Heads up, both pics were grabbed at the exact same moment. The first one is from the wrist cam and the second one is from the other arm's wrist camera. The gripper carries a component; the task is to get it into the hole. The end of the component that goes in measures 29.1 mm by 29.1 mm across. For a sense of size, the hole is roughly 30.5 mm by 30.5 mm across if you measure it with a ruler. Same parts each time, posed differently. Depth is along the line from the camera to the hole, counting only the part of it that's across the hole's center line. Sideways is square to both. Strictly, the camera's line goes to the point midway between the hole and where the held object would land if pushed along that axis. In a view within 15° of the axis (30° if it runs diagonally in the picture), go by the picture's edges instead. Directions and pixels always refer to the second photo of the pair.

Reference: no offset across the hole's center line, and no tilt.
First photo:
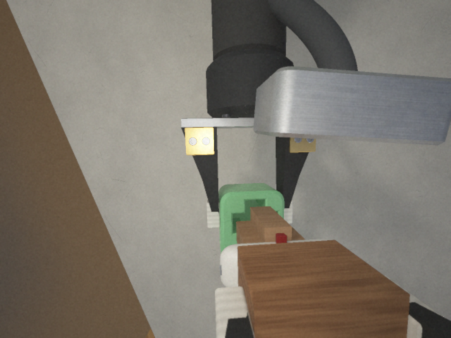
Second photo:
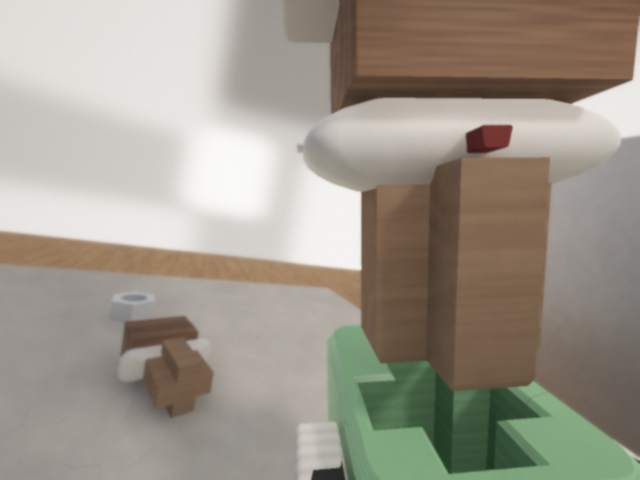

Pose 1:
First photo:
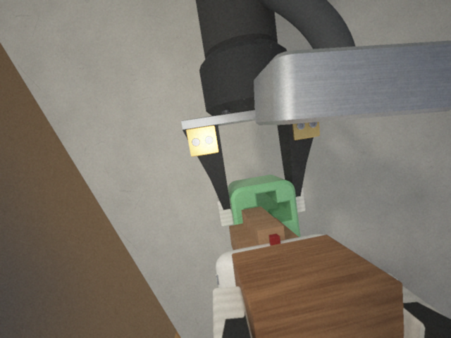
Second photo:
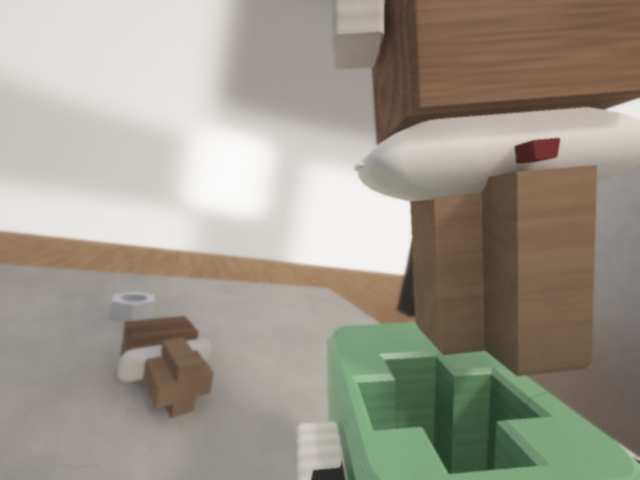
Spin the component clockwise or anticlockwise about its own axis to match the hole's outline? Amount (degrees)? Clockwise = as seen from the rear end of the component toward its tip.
Anticlockwise, 2 degrees
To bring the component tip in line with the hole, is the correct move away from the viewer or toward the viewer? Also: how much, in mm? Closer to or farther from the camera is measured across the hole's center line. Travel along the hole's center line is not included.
Toward, 10.7 mm
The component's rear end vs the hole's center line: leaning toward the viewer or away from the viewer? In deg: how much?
Toward, 2 degrees
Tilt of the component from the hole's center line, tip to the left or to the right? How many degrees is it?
Right, 3 degrees
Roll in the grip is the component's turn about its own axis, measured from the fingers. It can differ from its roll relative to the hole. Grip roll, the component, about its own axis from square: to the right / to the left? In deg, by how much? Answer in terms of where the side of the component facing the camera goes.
Right, 6 degrees
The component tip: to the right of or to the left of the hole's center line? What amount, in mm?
Right, 9.2 mm
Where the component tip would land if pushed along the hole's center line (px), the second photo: x=492, y=377

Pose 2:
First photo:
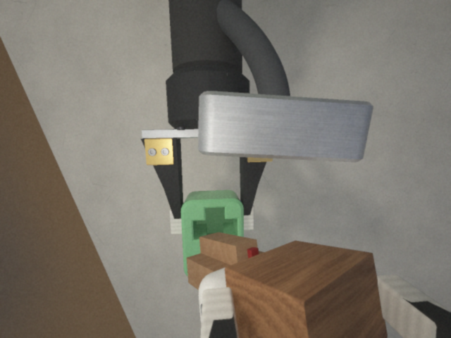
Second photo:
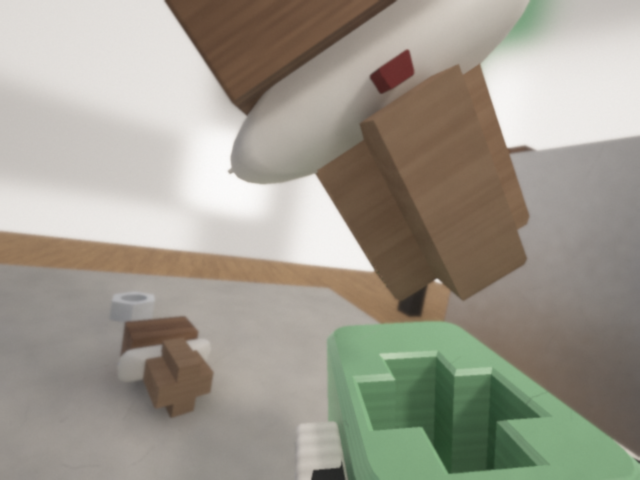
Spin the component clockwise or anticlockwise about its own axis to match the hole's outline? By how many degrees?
0 degrees
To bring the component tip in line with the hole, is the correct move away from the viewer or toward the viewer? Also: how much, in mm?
Toward, 7.3 mm
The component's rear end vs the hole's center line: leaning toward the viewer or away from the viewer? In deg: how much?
Toward, 28 degrees
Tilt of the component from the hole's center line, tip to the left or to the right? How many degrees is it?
Right, 21 degrees
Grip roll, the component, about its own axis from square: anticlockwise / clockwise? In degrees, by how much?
Anticlockwise, 4 degrees
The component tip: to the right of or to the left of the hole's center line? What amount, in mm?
Right, 0.3 mm
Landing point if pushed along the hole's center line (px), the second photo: x=442, y=373

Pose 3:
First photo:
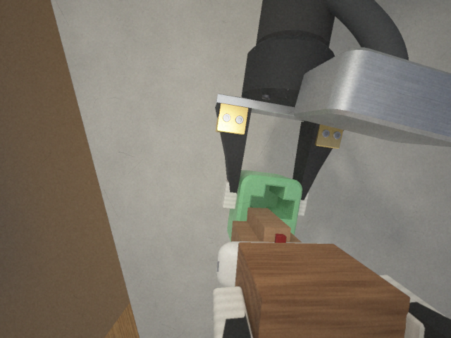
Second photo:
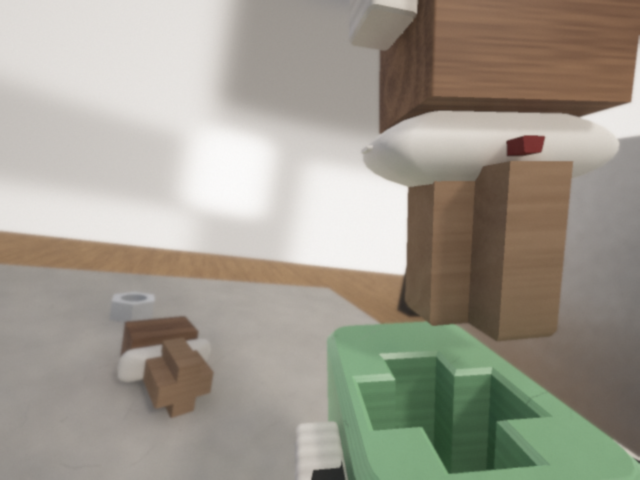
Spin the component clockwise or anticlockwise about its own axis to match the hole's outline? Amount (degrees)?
Clockwise, 3 degrees
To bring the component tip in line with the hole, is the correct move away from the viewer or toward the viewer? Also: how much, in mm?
Toward, 16.8 mm
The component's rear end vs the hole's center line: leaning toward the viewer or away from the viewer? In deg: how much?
Toward, 1 degree
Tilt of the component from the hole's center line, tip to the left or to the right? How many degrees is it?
Left, 1 degree
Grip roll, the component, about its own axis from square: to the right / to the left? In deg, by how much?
Left, 6 degrees
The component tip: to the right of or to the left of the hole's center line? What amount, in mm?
Right, 5.9 mm
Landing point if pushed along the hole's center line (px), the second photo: x=472, y=359

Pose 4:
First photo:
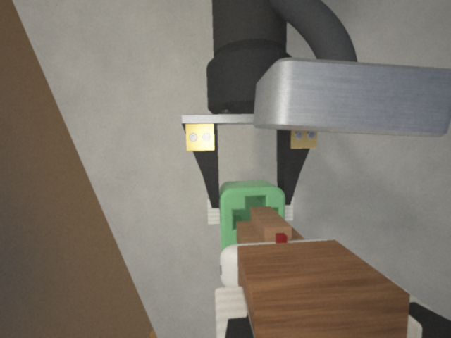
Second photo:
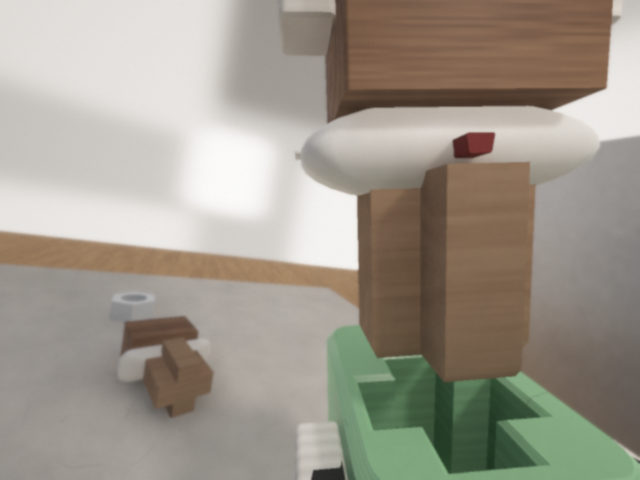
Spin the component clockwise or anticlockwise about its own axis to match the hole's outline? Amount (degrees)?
0 degrees
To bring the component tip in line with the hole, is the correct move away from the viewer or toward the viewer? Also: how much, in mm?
Toward, 2.3 mm
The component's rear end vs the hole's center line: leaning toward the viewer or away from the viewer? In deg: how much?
0 degrees
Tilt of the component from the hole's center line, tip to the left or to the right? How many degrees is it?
Right, 1 degree
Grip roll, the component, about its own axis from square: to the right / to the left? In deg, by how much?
0 degrees
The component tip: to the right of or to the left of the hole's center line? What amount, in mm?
Left, 1.0 mm
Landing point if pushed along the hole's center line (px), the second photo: x=435, y=385
